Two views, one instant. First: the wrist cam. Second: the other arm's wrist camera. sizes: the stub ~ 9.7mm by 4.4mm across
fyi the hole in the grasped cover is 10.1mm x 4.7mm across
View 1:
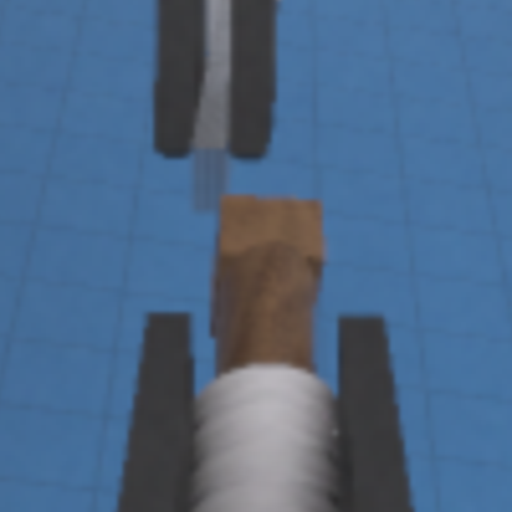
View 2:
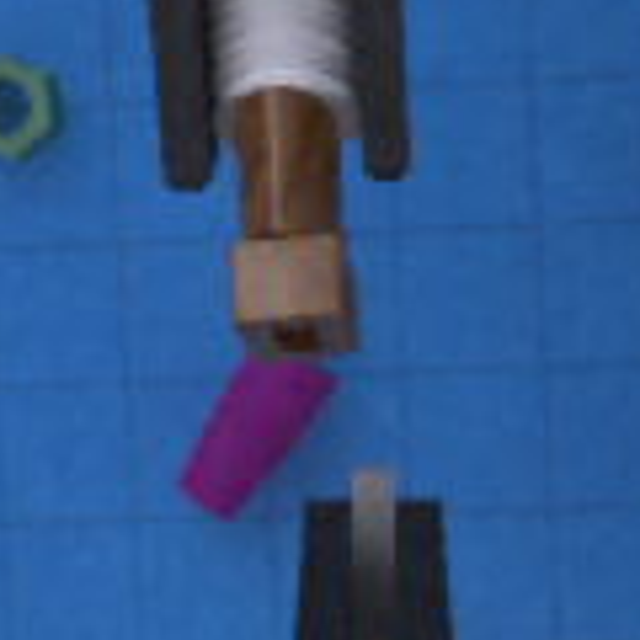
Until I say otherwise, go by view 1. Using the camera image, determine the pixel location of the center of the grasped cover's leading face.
(265, 240)

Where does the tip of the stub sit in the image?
(208, 180)

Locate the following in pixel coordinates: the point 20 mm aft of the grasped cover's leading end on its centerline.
(265, 379)

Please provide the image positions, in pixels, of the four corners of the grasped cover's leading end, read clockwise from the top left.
(221, 192), (323, 198), (307, 286), (210, 280)

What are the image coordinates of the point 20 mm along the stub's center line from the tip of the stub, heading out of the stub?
(193, 267)

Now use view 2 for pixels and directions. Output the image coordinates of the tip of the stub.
(373, 464)

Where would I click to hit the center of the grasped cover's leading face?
(298, 340)

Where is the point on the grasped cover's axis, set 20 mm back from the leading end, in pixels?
(289, 167)

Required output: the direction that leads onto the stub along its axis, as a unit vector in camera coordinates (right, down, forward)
[0.00, 1.00, 0.04]

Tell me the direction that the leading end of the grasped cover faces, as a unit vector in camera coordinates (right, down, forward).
[0.06, 0.95, -0.30]

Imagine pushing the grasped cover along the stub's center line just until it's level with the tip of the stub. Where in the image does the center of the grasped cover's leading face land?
(298, 465)

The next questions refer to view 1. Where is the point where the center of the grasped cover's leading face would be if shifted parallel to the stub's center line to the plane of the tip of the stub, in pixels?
(272, 182)

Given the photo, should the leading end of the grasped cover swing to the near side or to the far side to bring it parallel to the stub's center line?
far side

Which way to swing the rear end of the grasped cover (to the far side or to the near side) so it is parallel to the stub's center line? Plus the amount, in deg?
19 deg to the near side

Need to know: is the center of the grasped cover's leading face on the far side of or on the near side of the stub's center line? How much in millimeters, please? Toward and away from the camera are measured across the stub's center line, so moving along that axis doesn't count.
1.1 mm to the near side

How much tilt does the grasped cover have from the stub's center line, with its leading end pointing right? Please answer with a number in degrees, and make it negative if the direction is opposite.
-6

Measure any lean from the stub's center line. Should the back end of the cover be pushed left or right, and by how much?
Left, 6°

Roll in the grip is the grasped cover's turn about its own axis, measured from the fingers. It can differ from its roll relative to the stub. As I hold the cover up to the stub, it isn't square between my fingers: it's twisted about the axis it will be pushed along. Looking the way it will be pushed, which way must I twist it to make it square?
Counterclockwise

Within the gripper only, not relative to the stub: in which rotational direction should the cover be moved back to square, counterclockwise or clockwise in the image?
Counterclockwise

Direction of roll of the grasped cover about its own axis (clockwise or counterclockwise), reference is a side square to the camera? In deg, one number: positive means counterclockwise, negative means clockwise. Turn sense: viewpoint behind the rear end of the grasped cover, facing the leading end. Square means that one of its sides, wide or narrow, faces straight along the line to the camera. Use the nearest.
-5

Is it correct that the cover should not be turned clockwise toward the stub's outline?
Yes

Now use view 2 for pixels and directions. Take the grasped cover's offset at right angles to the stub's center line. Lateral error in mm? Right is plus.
-8.2 mm

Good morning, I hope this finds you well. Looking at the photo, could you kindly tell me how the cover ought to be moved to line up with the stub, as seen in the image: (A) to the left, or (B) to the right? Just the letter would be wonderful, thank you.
B
